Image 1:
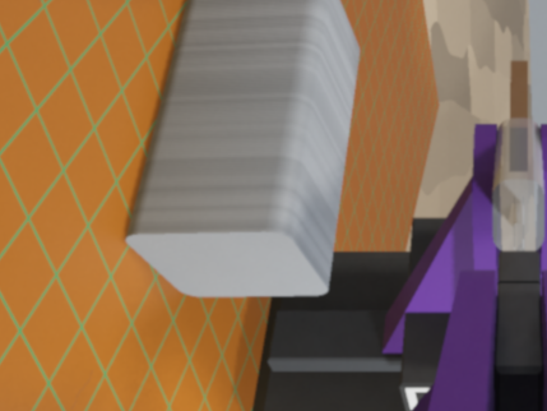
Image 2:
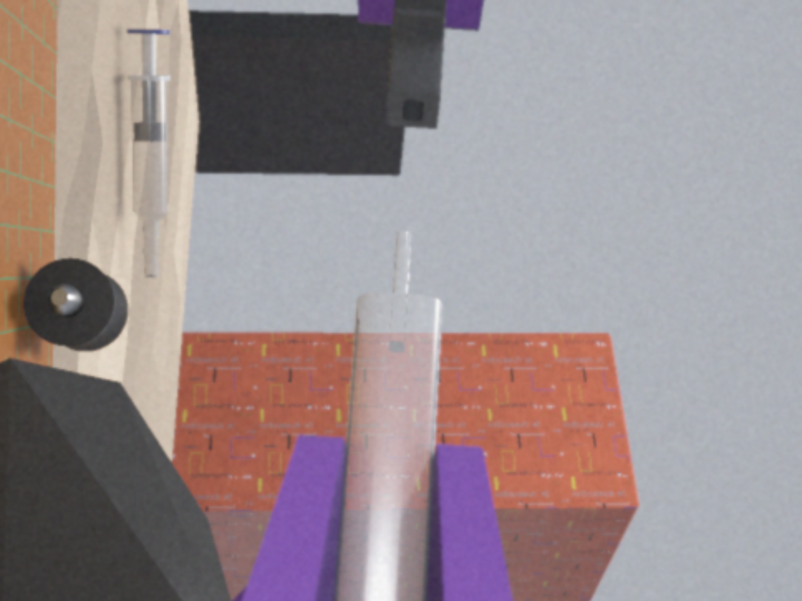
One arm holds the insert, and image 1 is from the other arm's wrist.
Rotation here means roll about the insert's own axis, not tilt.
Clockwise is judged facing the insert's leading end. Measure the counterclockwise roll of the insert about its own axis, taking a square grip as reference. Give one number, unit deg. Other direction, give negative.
0
